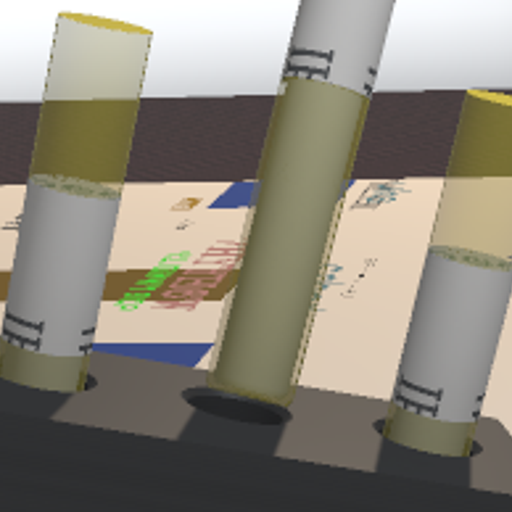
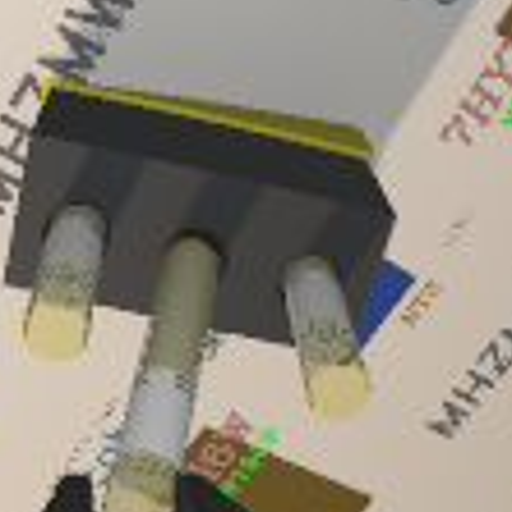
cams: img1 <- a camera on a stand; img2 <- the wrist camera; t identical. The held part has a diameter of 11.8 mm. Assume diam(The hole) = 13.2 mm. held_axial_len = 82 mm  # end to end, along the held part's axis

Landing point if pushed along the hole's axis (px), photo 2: (192, 254)

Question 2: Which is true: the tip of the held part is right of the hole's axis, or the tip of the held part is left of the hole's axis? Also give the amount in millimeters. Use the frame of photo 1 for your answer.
Right, 1 mm

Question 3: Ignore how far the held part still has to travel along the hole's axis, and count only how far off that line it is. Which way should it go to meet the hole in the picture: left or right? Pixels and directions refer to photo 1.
Left
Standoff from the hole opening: 2 mm
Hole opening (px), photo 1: (236, 405)
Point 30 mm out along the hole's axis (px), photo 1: (285, 181)
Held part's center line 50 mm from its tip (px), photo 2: (156, 426)
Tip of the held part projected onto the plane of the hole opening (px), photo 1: (245, 408)
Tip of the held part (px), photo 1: (247, 397)

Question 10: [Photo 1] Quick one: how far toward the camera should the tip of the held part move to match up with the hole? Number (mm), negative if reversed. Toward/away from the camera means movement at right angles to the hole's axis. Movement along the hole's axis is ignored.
-1

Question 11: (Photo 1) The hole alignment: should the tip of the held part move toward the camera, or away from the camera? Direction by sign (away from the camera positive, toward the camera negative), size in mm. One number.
1

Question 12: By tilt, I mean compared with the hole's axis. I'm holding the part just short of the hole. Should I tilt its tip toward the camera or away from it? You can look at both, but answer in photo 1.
Away from the camera.

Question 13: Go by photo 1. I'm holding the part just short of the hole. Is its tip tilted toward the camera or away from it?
Toward the camera.

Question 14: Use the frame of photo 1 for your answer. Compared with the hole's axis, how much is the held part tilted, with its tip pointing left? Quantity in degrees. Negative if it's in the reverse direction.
2

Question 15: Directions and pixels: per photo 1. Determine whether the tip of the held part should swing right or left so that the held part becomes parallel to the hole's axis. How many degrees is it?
Right, 2 degrees
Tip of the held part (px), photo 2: (192, 257)
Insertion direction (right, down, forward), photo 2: [0.12, -0.47, 0.87]
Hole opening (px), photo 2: (195, 260)
